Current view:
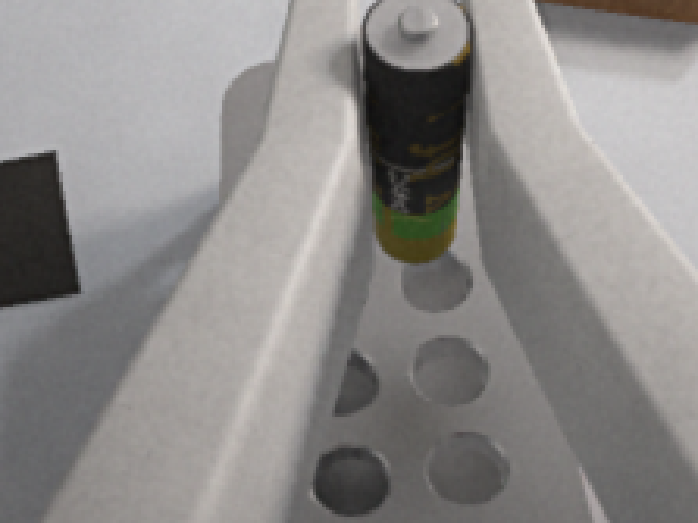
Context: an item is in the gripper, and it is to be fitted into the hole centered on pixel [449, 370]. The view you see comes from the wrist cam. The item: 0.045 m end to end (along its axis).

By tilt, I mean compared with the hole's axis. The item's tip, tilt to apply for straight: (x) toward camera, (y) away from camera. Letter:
x

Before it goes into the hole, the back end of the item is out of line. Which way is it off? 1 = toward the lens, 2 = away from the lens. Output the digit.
1

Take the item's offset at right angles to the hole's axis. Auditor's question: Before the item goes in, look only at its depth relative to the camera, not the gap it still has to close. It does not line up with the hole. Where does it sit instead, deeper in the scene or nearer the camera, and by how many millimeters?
Deeper in the scene, 8 mm

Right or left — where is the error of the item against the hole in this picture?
Left

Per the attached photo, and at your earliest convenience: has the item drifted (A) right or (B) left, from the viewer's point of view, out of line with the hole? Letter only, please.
B
